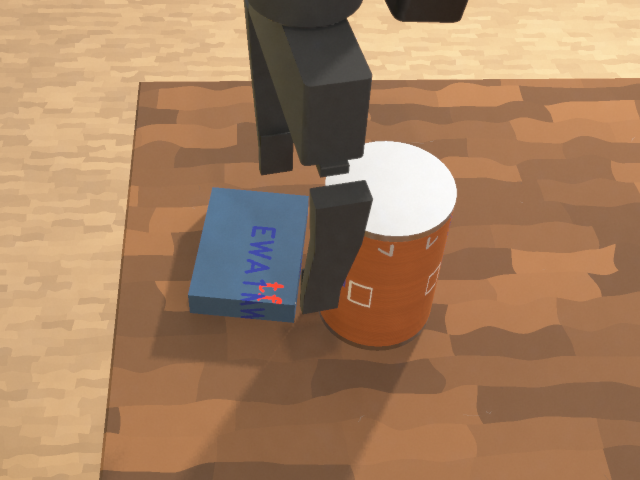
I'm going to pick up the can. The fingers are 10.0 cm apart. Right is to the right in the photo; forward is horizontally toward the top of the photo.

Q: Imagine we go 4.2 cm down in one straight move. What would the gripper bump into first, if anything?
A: Nothing
